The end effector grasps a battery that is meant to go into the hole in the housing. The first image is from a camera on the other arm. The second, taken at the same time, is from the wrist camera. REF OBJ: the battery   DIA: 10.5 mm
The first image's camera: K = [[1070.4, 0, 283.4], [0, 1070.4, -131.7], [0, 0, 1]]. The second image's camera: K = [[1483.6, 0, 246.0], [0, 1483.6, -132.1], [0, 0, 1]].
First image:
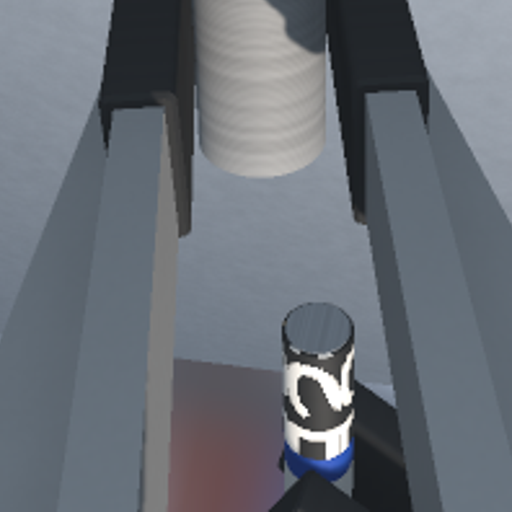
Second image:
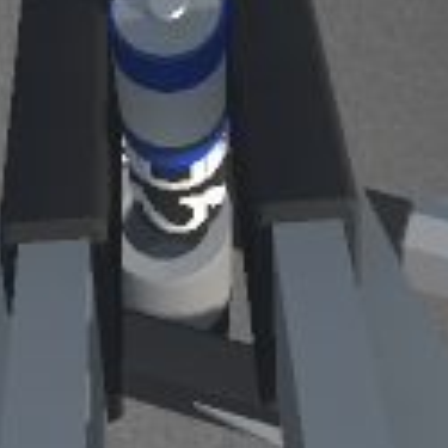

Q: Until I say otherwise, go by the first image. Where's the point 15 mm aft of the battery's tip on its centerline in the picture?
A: (318, 404)
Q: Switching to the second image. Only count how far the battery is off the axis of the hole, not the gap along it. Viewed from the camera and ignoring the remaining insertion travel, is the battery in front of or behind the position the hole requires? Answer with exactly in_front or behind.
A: in_front
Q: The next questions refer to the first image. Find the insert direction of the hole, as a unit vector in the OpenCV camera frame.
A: [-0.01, -0.93, -0.37]
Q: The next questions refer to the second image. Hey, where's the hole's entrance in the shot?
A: (165, 215)
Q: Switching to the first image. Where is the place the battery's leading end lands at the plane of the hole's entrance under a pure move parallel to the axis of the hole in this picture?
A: (317, 157)
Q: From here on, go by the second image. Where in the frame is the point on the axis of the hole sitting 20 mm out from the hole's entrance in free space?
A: (160, 156)
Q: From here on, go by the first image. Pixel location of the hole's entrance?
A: (262, 136)
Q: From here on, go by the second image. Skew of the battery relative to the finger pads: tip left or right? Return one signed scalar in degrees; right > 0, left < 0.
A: 0
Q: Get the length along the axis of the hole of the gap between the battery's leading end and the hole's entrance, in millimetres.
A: 30
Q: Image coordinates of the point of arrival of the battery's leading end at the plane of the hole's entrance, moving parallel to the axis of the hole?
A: (184, 278)
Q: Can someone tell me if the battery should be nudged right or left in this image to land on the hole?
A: It should be nudged left.
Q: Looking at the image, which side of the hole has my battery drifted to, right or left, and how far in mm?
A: Right, 2 mm
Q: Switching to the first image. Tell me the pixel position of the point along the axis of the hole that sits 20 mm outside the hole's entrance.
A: (265, 251)
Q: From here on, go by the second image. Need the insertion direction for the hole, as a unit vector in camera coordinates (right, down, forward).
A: [-0.01, 0.55, 0.83]
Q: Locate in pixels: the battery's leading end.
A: (178, 193)
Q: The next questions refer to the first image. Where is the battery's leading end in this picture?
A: (318, 327)
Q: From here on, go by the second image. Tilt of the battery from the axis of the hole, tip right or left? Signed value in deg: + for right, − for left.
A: 0
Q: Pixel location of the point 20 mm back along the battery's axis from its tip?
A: (173, 119)
